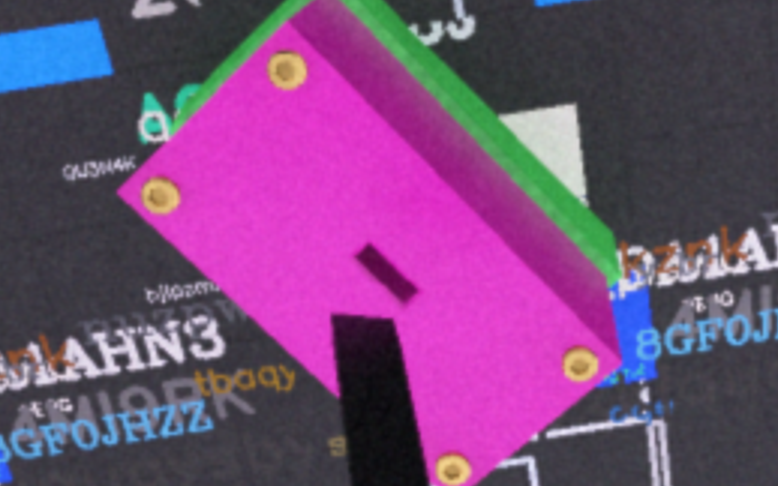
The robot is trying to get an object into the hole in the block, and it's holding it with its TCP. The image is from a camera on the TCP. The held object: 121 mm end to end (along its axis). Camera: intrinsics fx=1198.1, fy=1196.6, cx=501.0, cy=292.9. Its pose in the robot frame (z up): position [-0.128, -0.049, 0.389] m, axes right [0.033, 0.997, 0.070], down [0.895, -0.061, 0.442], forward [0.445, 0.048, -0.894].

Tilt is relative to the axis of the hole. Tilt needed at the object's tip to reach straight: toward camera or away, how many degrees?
Away, 9°
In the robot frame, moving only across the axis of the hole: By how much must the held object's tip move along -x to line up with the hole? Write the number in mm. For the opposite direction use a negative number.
-2
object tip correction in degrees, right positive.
15
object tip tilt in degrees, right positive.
-15
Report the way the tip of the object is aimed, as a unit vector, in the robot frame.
[-0.14, -0.12, -0.98]
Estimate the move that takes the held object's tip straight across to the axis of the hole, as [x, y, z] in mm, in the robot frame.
[2.2, 0.9, 0.3]
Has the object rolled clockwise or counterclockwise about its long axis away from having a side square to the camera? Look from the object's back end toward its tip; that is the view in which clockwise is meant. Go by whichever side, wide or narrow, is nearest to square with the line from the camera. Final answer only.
clockwise
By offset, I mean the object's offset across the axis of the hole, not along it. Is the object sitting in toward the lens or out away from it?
in
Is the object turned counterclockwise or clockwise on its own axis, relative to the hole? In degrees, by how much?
counterclockwise, 34°
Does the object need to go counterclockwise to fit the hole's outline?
No
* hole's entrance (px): [386, 275]
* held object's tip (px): [362, 317]
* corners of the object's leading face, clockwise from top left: [331, 312], [393, 318], [392, 322], [330, 317]
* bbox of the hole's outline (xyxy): [353, 243, 419, 306]
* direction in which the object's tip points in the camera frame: [-0.19, -0.55, 0.81]
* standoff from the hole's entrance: 25 mm
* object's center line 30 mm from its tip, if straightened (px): [333, 403]
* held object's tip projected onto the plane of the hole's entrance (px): [380, 263]
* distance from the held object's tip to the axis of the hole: 2 mm
